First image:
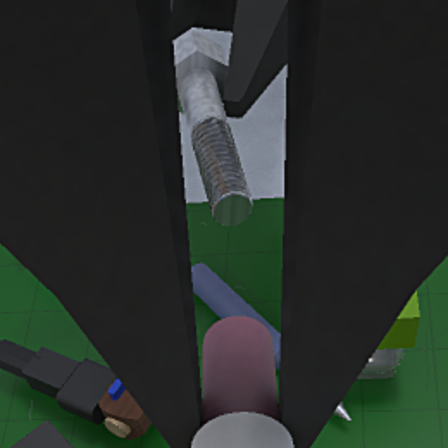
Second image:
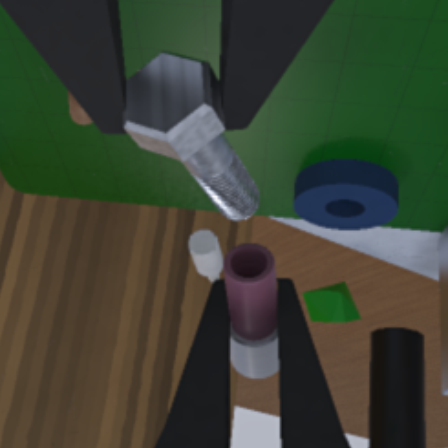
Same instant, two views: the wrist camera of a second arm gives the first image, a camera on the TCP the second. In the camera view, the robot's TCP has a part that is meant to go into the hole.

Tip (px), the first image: [232, 210]
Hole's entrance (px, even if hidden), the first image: [237, 344]
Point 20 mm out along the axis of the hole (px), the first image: [234, 277]
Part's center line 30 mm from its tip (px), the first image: [199, 95]
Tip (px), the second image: [239, 200]
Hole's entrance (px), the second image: [248, 262]
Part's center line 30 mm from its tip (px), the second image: [186, 124]
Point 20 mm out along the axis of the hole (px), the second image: [243, 203]
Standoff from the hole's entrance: 30 mm
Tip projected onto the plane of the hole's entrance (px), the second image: [248, 291]
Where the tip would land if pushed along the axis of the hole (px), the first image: [236, 304]

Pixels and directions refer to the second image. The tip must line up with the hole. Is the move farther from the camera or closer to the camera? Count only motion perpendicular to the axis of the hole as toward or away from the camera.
Farther

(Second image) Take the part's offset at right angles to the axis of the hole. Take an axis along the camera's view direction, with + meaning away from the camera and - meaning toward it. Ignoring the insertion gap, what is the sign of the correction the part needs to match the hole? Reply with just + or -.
+

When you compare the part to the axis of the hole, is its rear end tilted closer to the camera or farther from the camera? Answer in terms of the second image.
Closer

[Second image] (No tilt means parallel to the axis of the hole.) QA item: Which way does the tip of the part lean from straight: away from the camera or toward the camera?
The tip leans 17° away from the camera.

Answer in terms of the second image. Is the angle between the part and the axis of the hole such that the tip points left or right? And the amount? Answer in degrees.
Right, 12°

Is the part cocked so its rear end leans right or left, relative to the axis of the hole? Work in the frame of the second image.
Left
